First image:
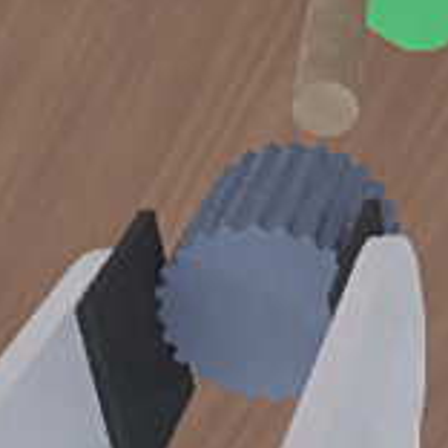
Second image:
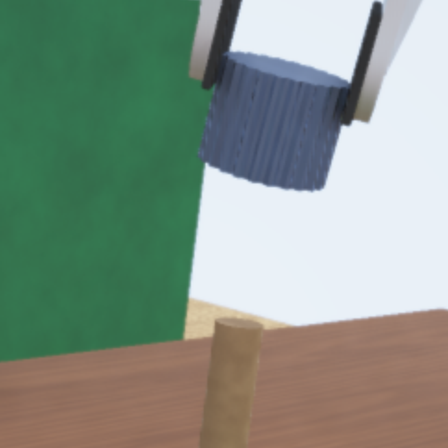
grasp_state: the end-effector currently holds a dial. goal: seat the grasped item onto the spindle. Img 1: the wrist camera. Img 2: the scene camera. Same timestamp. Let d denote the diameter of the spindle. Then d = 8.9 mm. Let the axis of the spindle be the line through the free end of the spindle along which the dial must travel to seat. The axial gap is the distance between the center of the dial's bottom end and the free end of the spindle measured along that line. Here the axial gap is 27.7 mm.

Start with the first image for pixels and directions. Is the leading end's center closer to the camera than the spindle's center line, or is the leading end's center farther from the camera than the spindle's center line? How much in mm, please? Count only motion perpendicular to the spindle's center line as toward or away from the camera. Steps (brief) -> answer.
The first image: leading end at (303, 225), spindle at (325, 109)
The second image: leading end at (261, 170), spindle at (239, 322)
Let g be the gap along the axis, d the offset away from the first image's camera, and s the offset to the right in the first image
s ≈ -0.7 mm
In the first image it looks 14.0 mm out along the axis: 0.55 g + 0.84 d = 14.0
In the second image it looks 26.9 mm out along the axis: 0.98 g + 0.18 d + 0.06 s = 26.9
Solving: g = 27.8 mm, d = -1.5 mm
So: 1.5 mm closer
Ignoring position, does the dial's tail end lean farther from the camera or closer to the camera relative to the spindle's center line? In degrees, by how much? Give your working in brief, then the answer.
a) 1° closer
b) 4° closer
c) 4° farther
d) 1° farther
Leading end at (303, 225)
10 mm back along its center line: (282, 272)
If it were straight, that would be at (295, 279)
The difference has a component of 5.1 px closer to the camera
At about 6.97 px/mm, that's 5.1 / 6.97 = 0.7 mm
Its tail end leans asin(0.7 / 10) = 4° that way, so its leading end points farther from the camera
So: b
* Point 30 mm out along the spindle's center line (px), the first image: (306, 247)
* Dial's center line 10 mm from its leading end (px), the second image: (275, 115)
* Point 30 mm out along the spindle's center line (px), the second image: (261, 156)
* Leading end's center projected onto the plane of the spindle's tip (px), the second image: (240, 324)
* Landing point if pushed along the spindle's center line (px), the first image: (321, 100)
